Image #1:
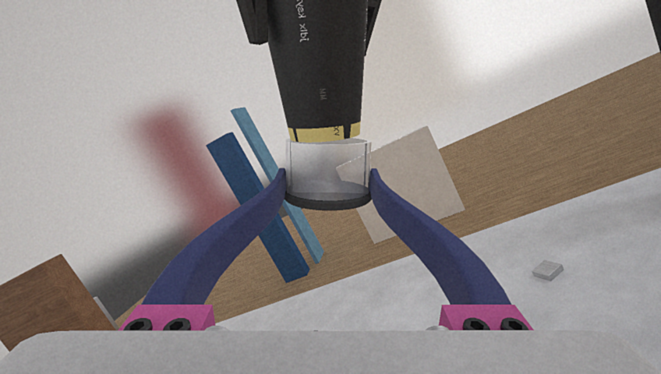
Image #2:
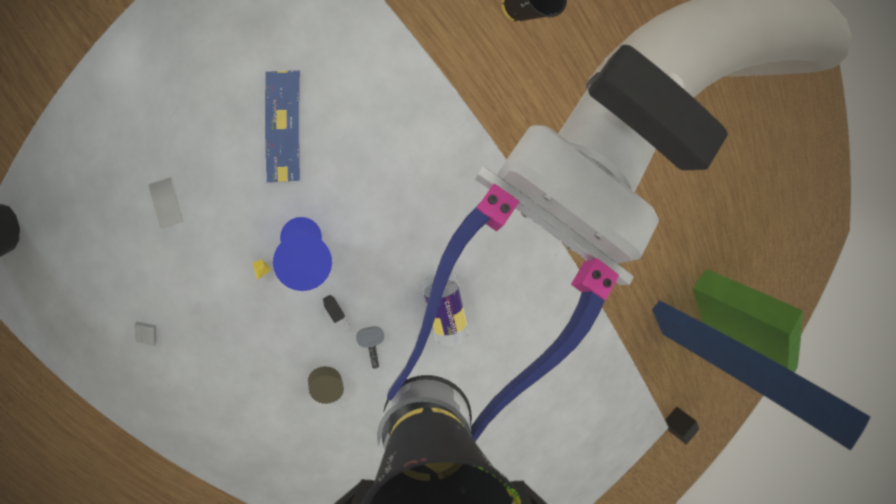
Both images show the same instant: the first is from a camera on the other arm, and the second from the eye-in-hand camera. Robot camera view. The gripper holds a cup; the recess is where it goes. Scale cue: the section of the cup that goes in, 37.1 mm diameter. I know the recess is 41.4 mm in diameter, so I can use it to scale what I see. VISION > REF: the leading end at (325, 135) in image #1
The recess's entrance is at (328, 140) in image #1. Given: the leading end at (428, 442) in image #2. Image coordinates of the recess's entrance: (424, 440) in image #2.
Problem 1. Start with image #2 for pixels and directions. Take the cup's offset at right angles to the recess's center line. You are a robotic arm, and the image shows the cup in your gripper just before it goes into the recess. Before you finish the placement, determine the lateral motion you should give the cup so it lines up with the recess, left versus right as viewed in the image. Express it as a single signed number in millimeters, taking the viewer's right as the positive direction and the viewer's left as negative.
-2 mm
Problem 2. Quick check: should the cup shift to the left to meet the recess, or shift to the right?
It should shift to the left.
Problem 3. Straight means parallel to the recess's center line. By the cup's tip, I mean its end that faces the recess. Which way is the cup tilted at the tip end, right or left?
Left
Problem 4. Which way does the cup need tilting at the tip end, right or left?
Right
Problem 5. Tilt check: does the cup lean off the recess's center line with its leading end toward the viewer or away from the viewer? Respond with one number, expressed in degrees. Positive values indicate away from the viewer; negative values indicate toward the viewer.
1
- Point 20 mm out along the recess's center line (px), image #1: (329, 101)
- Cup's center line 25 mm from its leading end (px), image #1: (321, 87)
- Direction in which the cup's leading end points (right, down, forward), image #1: [0.08, 0.95, 0.29]
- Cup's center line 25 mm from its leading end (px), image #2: (432, 467)
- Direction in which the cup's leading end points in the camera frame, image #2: [-0.11, 0.01, 0.99]
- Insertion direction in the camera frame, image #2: [0.01, 0.01, 1.00]
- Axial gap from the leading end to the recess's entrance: 2 mm
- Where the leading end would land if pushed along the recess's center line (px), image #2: (428, 440)
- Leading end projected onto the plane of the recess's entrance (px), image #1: (325, 140)
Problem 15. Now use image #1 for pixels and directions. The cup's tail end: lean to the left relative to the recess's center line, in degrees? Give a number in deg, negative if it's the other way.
5
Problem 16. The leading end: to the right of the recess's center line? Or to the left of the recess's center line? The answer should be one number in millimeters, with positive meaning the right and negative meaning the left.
-2
